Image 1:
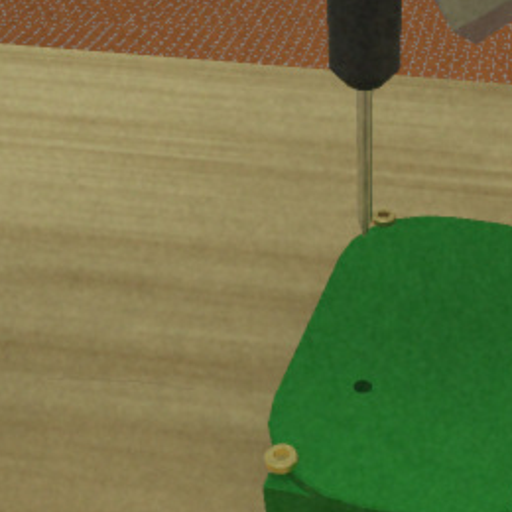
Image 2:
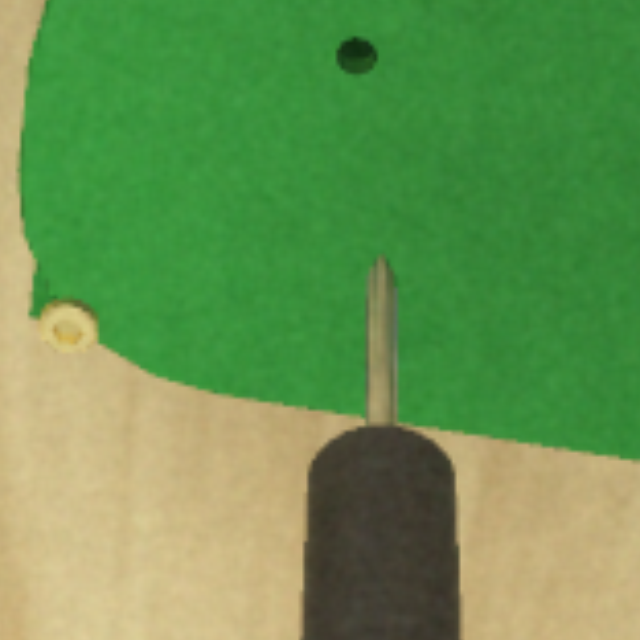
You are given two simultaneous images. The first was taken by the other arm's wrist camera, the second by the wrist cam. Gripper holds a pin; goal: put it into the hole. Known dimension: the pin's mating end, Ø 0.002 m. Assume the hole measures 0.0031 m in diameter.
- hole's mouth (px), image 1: (362, 386)
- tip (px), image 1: (364, 237)
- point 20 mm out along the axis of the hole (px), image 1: (362, 281)
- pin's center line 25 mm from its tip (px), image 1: (364, 51)
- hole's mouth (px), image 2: (356, 56)
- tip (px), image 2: (381, 254)
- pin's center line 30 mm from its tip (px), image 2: (381, 561)
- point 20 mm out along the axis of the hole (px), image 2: (354, 201)
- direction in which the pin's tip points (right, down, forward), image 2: [0.00, -0.67, 0.74]
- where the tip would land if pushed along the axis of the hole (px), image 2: (380, 59)
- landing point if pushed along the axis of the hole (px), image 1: (364, 379)

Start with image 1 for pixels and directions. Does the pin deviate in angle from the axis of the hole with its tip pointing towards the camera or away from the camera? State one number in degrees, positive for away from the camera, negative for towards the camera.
0

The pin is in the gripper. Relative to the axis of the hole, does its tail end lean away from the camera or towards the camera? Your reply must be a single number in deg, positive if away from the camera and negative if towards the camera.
0

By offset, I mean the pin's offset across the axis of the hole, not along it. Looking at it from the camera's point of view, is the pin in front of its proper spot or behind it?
behind

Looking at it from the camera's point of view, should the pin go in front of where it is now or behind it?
front
